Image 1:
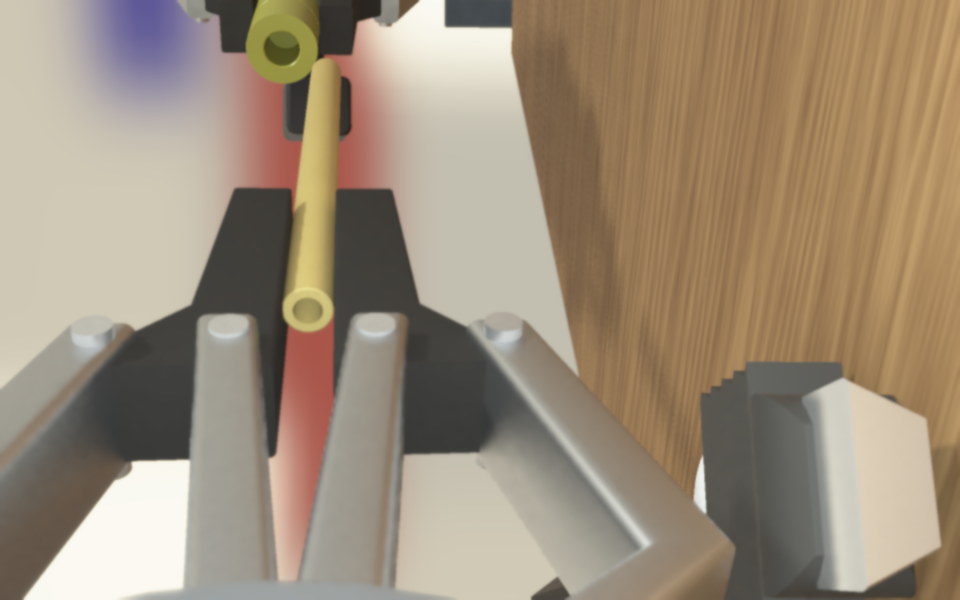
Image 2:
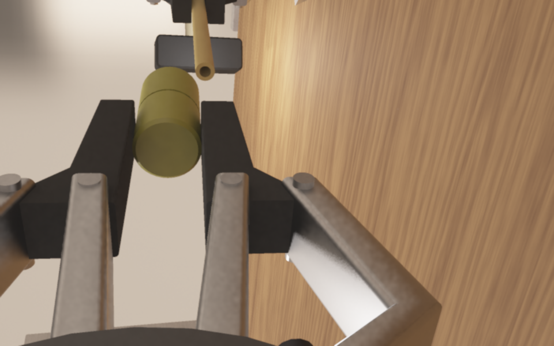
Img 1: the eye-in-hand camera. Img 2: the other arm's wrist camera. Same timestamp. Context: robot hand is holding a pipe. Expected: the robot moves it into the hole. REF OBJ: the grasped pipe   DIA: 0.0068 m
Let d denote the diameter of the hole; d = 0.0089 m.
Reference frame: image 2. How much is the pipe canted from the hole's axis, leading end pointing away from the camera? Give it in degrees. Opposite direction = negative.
-1.3
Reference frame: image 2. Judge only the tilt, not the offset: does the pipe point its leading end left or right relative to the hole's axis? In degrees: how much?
Right, 0.4 deg
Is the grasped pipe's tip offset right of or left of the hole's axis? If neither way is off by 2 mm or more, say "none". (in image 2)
Right
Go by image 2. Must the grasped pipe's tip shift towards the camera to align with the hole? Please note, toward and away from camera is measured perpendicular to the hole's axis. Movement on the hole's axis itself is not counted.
Yes
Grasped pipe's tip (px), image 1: x=326, y=72
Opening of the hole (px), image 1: x=281, y=49
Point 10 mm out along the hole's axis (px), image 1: x=279, y=60
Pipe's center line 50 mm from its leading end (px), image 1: x=320, y=146
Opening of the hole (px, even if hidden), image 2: x=170, y=93
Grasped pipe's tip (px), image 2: x=205, y=71
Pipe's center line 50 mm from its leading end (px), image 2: x=201, y=32
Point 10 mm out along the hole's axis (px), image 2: x=171, y=81
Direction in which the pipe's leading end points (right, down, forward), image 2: [0.13, 0.48, -0.87]
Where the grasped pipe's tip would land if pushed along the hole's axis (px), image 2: x=207, y=98
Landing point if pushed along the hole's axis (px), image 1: x=327, y=44
